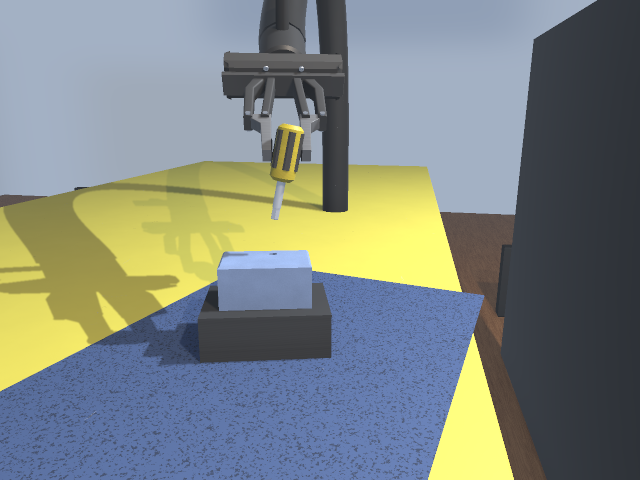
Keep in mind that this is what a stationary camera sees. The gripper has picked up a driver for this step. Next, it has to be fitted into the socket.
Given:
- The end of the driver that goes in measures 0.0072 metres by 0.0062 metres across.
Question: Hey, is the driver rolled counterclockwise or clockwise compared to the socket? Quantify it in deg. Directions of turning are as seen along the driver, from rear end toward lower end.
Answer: Can't tell exactly from this view: somewhere between 38° clockwise and 17° counterclockwise. I'd look again from closer, or from another side.
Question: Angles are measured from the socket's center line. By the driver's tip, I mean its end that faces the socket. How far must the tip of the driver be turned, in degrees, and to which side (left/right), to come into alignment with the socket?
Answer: 11 degrees, right
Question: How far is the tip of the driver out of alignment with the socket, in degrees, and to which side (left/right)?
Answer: 11 degrees, left
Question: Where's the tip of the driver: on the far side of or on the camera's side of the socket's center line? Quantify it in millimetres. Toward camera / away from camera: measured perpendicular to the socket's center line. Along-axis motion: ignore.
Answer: Hard to tell from this view: probably between 8.0 mm to the camera's side and 5.0 mm to the far side. I'd look again from closer, or from another side.
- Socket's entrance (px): (272, 253)
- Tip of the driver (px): (274, 219)
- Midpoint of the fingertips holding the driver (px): (286, 155)
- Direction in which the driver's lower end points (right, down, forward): [-0.20, 0.95, 0.22]
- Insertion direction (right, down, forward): [-0.01, 0.97, 0.25]
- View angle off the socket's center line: 74°
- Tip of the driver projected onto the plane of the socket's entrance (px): (275, 254)
